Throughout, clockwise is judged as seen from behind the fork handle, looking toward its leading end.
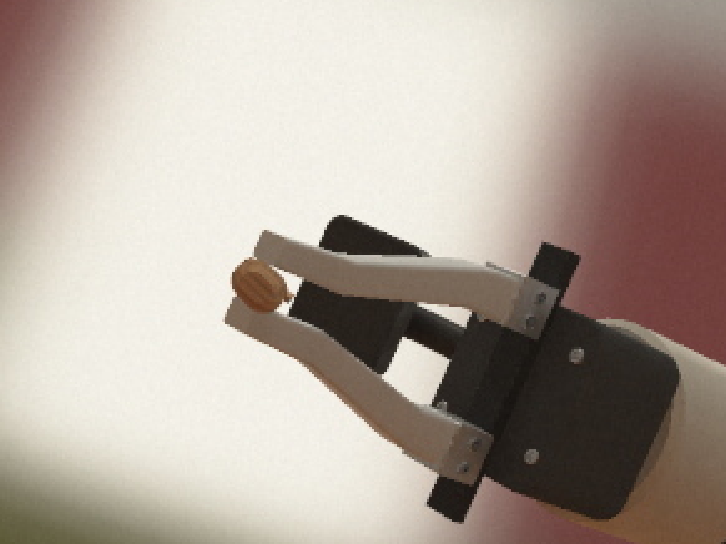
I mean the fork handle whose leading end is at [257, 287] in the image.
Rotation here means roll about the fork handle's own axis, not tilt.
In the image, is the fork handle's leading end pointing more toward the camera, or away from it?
toward

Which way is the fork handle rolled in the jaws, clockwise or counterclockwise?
counterclockwise
